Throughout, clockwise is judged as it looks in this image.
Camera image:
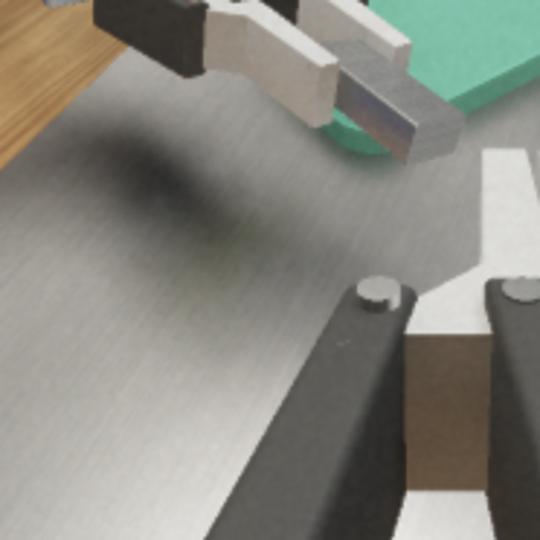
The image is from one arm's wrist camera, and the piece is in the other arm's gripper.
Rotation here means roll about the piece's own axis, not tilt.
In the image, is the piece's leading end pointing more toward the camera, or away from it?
Toward
